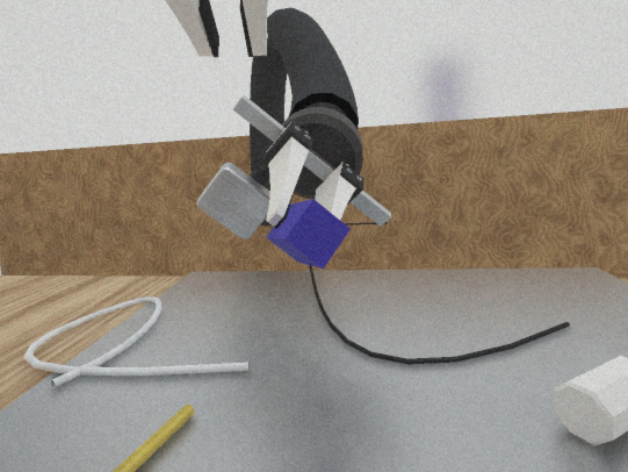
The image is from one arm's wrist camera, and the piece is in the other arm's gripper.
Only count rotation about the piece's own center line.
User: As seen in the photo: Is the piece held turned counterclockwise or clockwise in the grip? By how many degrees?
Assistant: 2 deg clockwise
